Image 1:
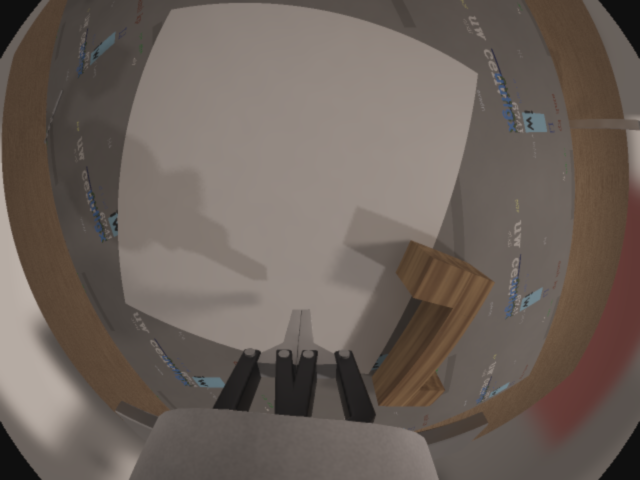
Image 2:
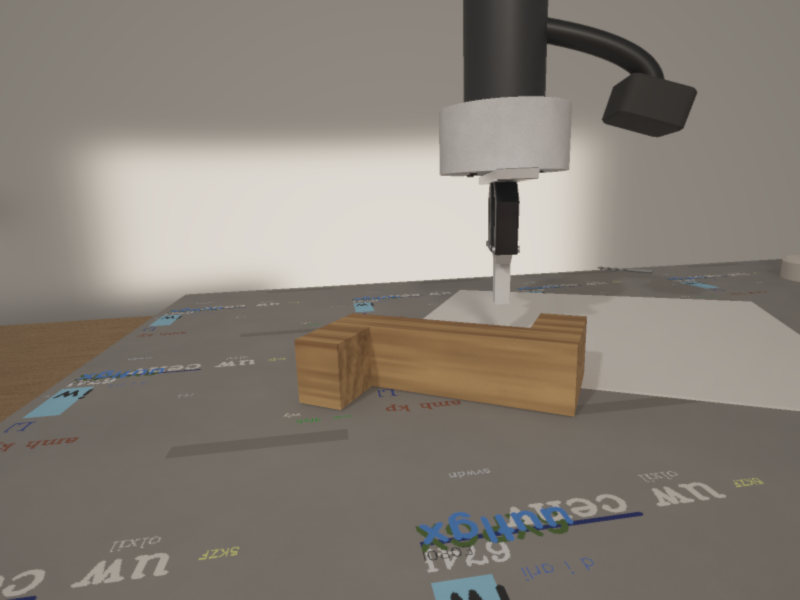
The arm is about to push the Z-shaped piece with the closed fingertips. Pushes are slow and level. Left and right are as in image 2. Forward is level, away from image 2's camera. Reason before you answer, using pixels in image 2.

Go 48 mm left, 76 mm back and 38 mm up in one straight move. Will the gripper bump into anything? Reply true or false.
Path of the gripper's tip: [501, 302] to [440, 266]
Height above the table: 25 mm to 63 mm
Nothing is in the way.
Answer: false
